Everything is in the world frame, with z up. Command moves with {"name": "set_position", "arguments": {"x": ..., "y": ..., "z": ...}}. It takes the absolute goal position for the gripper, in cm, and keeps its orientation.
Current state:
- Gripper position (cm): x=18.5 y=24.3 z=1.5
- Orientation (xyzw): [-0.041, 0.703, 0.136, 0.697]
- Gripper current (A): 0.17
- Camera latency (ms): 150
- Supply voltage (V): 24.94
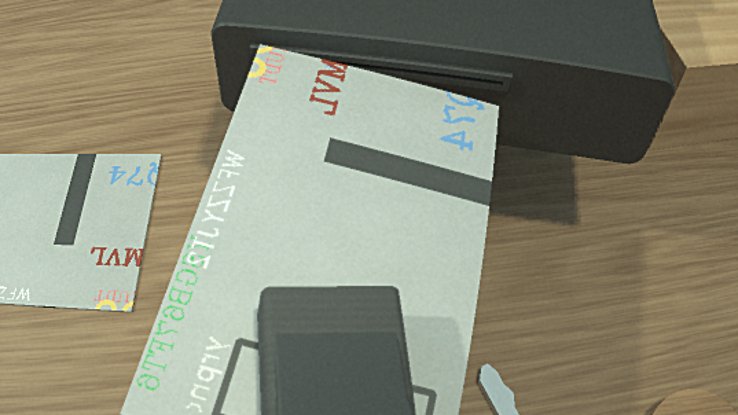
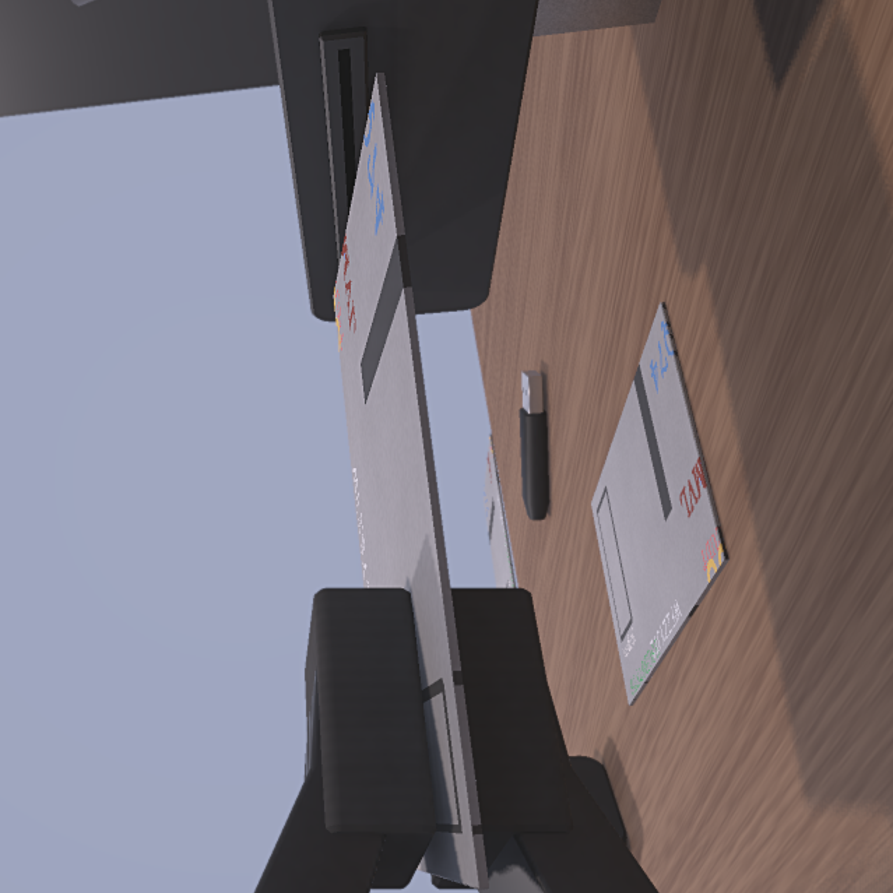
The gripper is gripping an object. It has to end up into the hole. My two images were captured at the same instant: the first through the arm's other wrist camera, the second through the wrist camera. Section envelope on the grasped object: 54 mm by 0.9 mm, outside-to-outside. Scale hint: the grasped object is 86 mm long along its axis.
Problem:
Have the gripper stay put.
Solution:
{"name": "set_position", "arguments": {"x": 18.5, "y": 24.3, "z": 1.5}}
